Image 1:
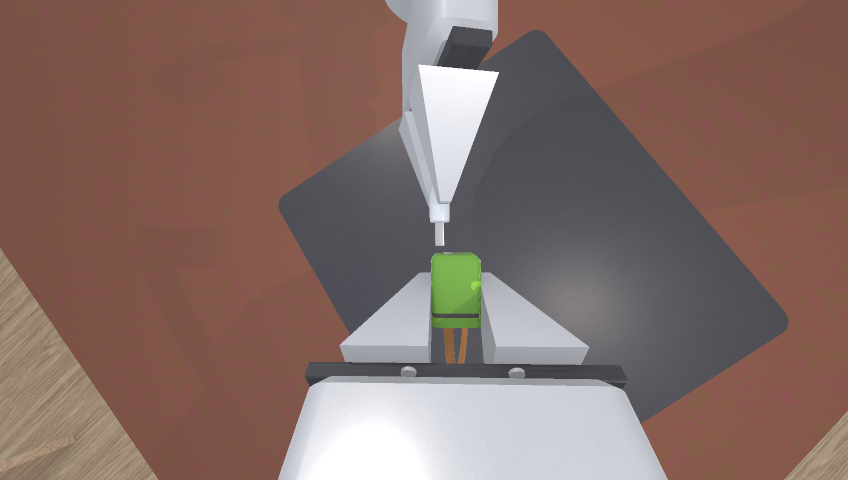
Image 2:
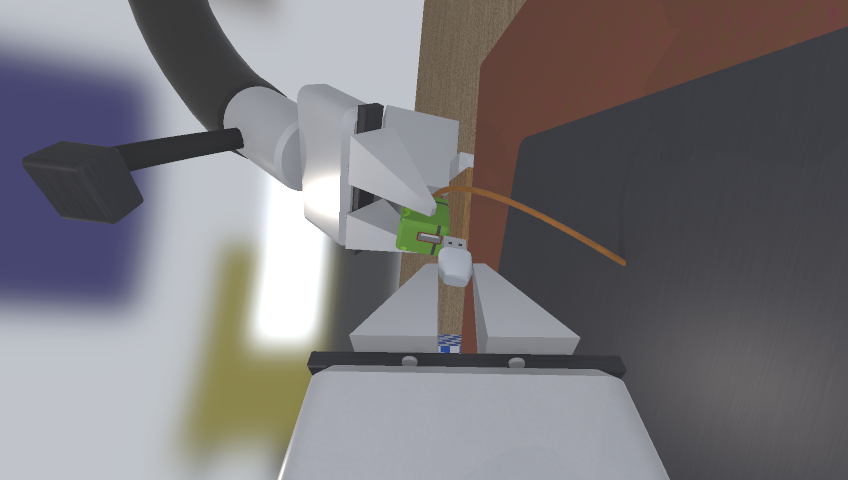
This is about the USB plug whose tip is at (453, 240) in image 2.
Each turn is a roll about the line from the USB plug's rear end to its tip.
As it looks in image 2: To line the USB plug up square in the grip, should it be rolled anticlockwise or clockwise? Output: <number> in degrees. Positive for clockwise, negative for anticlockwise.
-14
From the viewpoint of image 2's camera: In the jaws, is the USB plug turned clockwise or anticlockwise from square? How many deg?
Clockwise, 14 degrees
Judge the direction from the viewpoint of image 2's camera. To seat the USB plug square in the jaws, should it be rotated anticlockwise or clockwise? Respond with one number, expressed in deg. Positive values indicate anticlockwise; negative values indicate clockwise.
14
